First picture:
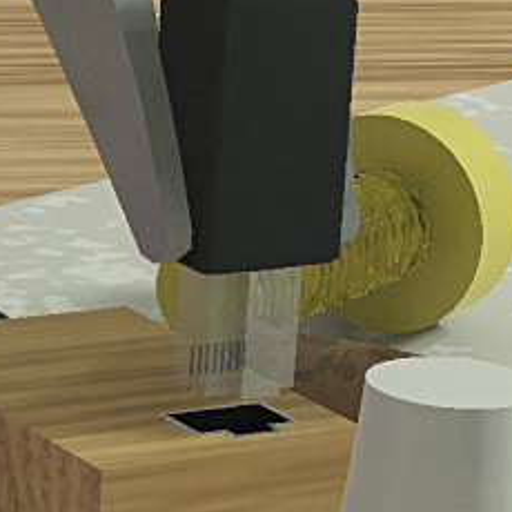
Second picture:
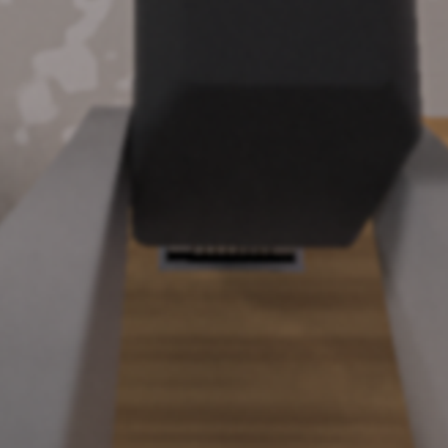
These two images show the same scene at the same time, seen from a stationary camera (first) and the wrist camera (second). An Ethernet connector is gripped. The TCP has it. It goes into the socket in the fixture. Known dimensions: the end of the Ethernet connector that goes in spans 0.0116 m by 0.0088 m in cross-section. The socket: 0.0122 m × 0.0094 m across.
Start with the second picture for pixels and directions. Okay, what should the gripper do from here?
It's lined up and straight, so push it straight in.
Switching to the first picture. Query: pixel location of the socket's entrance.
x=229, y=418
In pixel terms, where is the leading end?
x=233, y=385
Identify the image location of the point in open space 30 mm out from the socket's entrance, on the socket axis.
x=247, y=156
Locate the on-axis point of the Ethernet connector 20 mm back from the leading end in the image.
x=245, y=211
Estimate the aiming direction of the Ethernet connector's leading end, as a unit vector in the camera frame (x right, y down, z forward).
[-0.07, 0.97, 0.25]
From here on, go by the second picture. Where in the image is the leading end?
x=231, y=216
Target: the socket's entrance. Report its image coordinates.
x=231, y=225
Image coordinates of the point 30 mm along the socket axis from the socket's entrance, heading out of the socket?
x=257, y=132
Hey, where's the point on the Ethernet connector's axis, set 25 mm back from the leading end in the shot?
x=253, y=136
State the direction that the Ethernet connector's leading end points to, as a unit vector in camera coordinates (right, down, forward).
[-0.05, 0.34, 0.94]
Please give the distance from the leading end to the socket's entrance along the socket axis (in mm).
3.8
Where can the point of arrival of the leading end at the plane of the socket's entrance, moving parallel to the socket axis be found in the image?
x=229, y=225
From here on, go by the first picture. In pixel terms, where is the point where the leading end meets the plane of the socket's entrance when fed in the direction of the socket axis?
x=231, y=418
